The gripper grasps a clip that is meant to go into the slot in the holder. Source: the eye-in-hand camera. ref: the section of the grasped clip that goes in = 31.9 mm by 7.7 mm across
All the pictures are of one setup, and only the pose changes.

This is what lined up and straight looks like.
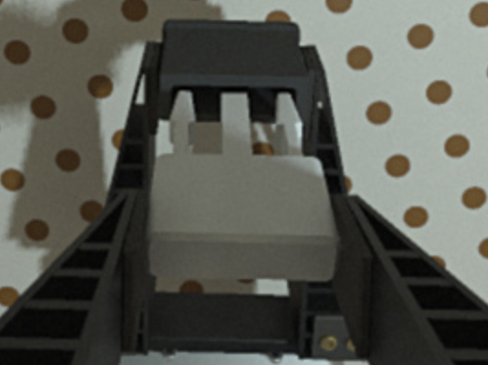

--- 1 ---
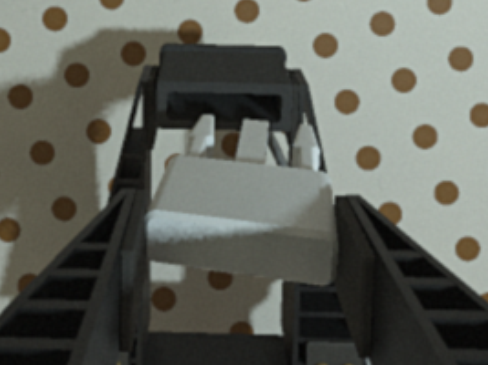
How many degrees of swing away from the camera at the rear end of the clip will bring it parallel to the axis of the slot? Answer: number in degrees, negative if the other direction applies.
+2.7
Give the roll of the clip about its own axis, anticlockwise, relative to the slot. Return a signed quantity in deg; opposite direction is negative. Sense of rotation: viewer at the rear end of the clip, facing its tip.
-0.8
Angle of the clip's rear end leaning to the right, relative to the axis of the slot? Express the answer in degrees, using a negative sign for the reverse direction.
-8.0
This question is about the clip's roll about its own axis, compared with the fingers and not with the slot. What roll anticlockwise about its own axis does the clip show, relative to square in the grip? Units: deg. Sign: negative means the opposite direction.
-0.9
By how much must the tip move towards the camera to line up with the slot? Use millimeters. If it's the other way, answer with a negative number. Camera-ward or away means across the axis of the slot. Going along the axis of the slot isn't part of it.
+1
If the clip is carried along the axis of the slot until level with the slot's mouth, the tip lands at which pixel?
(251, 109)

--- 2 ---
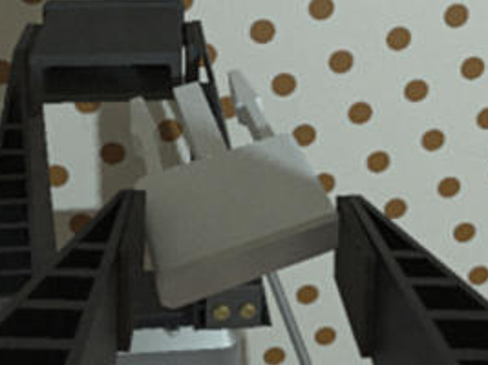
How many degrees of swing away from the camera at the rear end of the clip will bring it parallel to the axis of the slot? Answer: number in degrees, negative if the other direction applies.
-4.0
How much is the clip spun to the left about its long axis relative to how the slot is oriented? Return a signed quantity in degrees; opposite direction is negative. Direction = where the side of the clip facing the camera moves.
+8.5
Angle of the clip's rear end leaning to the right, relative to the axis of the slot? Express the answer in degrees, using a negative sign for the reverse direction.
+12.6
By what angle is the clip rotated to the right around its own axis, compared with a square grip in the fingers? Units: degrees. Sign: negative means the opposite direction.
-7.6
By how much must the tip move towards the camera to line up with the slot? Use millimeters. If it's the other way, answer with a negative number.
+1
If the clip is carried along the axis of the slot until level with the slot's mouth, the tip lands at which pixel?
(186, 83)

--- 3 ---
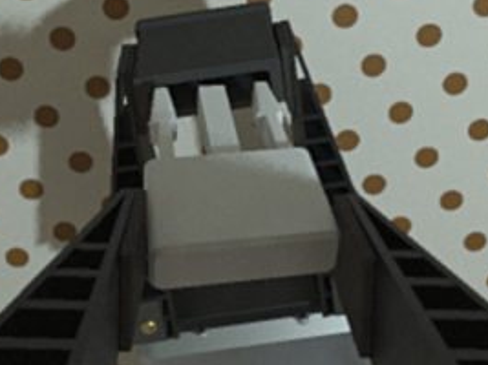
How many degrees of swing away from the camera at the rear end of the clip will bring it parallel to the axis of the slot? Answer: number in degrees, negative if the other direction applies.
-1.3
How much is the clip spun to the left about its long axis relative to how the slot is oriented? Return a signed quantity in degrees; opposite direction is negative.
-9.9
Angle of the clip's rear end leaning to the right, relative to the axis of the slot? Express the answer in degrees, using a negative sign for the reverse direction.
+5.0
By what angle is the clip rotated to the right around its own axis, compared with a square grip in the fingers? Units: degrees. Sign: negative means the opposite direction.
+0.4
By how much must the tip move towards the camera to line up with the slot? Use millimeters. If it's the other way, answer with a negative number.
-2
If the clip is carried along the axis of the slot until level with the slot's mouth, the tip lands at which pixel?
(209, 85)

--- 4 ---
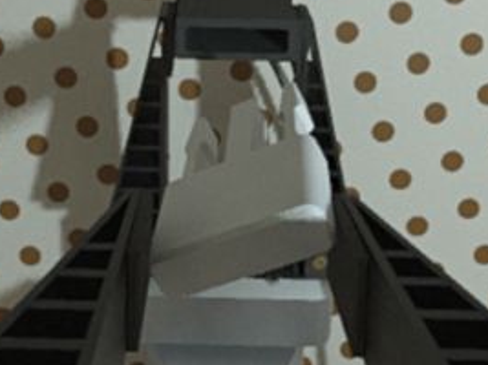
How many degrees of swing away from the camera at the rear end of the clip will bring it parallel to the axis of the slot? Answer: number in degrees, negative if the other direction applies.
+0.9
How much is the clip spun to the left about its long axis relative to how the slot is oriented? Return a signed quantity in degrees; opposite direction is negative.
+28.5
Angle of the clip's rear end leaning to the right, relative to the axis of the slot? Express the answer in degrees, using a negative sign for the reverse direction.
-5.7
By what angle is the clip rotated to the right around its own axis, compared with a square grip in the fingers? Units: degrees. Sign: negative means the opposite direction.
-28.5
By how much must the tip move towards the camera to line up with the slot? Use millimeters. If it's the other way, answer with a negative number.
+3
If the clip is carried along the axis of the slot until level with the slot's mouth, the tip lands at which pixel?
(242, 49)

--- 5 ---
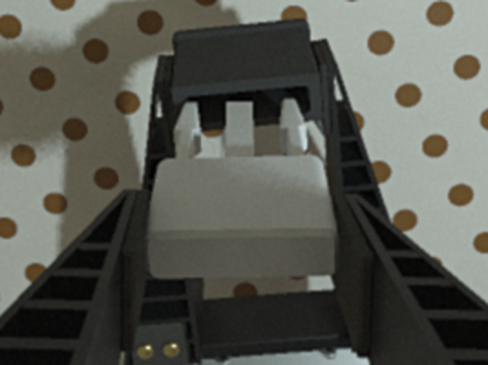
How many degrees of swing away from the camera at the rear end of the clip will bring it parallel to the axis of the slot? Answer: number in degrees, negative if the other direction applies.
+4.4
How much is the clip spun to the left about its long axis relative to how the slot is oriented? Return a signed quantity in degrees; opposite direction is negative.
-2.9
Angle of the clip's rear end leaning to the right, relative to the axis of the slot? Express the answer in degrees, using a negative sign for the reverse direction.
-2.0
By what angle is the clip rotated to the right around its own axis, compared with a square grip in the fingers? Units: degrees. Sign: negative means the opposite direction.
-5.0
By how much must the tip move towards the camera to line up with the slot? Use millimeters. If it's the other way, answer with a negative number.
+1
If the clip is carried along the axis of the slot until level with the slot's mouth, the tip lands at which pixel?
(239, 109)

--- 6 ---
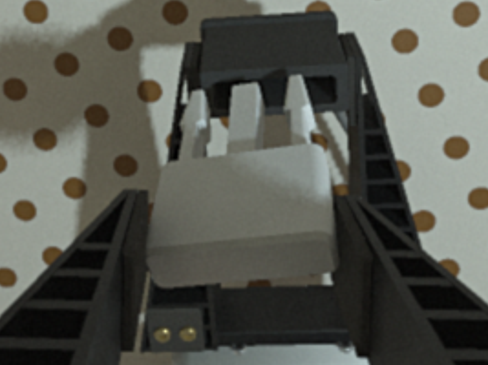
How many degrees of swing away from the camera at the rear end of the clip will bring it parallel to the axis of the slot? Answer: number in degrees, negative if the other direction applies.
-4.7
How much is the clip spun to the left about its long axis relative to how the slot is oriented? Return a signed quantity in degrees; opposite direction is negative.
+9.2
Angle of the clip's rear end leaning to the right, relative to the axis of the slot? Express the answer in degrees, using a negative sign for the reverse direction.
-3.5
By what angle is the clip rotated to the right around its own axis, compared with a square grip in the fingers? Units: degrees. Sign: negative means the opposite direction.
-16.3
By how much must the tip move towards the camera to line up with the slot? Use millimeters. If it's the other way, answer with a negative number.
-3
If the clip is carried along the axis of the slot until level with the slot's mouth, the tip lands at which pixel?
(248, 84)

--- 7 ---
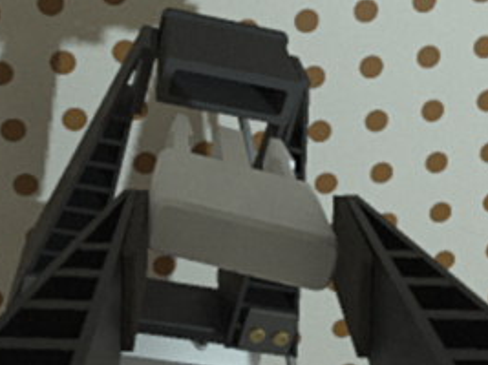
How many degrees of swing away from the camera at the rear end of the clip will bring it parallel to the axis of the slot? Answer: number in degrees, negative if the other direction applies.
+14.5
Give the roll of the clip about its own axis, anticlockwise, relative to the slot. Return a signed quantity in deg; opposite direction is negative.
-1.6
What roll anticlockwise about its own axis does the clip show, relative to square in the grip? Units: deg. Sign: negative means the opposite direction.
-14.2
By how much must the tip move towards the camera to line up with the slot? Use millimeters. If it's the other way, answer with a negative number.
+7
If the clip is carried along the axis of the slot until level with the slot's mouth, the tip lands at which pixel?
(222, 114)
